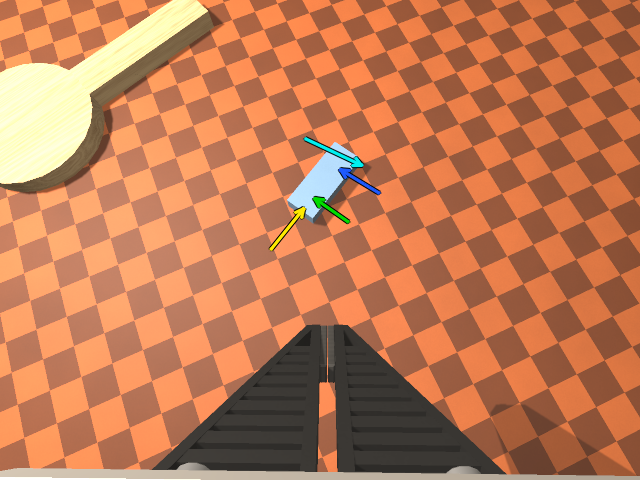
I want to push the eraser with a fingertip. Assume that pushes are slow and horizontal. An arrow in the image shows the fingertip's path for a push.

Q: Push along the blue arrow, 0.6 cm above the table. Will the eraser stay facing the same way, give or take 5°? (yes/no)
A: no
